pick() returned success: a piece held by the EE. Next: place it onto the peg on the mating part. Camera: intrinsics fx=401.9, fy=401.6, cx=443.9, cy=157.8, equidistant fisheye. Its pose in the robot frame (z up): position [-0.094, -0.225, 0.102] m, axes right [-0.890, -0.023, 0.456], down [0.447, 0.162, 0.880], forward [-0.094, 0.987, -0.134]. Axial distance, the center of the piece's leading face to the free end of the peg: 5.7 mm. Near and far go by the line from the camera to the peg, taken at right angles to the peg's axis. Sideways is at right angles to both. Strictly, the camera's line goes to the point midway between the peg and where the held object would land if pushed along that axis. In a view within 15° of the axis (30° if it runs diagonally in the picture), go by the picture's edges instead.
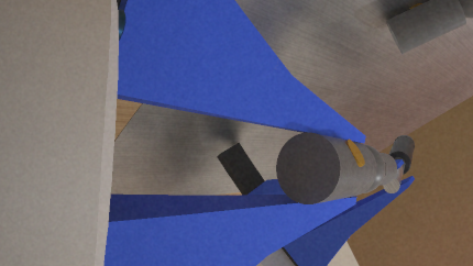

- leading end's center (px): [381, 168]
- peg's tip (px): [391, 185]
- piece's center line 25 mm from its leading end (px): [365, 168]
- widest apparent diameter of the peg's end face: 17 px
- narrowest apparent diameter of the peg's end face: 16 px
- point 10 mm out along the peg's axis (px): [389, 192]
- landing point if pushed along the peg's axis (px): [383, 165]

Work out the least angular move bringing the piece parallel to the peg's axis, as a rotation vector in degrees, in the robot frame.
[-17, -3, 0]

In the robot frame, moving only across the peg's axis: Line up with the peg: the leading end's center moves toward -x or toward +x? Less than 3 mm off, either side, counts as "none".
none

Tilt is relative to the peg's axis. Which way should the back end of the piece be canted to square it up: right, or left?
It should be canted right.

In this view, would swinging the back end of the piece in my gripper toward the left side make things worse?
Yes

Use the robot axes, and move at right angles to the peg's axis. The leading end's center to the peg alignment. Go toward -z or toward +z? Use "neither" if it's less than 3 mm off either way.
+z

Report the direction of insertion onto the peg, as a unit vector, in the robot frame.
[-0.17, 0.92, -0.35]

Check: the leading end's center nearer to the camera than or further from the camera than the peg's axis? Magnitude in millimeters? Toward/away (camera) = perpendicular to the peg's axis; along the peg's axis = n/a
nearer, 7.8 mm

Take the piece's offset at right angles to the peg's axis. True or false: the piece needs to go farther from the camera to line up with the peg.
True

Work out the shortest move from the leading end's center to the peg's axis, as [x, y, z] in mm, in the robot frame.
[0.8, 3.9, 9.7]

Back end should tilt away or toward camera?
away
